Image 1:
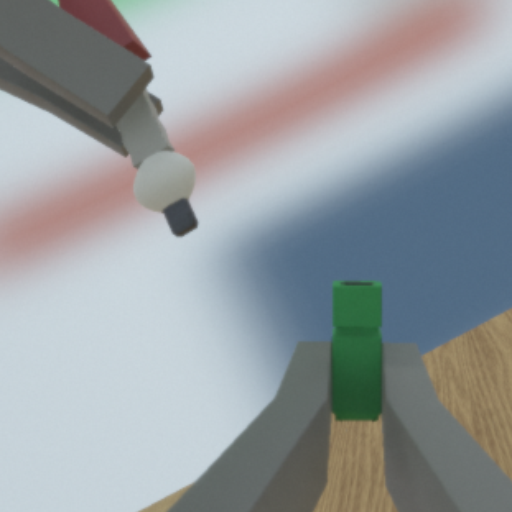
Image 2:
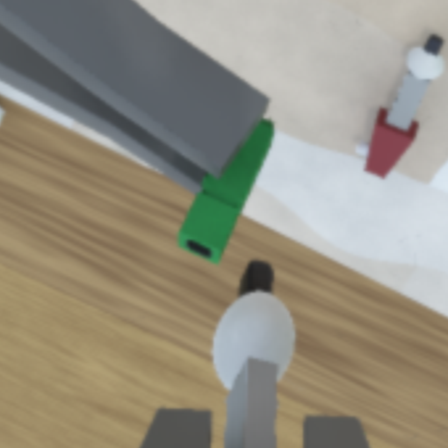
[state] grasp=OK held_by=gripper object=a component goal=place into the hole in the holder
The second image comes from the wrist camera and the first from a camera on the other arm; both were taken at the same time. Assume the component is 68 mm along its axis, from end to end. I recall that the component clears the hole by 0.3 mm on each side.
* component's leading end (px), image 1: (187, 231)
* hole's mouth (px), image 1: (357, 283)
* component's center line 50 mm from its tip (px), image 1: (102, 41)
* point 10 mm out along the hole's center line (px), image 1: (357, 229)
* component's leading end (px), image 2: (256, 271)
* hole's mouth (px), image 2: (198, 248)
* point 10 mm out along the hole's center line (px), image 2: (172, 305)
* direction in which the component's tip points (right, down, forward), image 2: [0.05, -0.52, 0.86]
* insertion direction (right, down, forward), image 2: [0.40, -0.78, 0.48]
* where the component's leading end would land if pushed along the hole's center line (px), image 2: (280, 215)
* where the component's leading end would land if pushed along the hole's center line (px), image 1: (185, 273)
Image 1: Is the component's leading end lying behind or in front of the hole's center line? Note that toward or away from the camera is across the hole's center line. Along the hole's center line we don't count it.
behind
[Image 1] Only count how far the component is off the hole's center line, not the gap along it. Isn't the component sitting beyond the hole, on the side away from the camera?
Yes
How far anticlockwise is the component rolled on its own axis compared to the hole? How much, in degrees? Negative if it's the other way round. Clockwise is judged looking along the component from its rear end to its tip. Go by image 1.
-7
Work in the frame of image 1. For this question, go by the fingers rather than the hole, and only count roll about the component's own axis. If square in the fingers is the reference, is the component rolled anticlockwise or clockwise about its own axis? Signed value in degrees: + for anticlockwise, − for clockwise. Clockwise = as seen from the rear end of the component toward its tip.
-17
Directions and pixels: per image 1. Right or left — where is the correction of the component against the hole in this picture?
Right
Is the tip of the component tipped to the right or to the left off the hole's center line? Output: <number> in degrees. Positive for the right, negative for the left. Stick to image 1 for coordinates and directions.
27
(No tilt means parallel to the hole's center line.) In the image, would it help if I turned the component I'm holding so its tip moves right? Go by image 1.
No
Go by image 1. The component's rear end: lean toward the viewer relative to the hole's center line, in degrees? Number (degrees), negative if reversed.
-22
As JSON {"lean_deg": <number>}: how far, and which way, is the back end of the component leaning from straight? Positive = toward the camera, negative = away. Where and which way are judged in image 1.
{"lean_deg": -22}
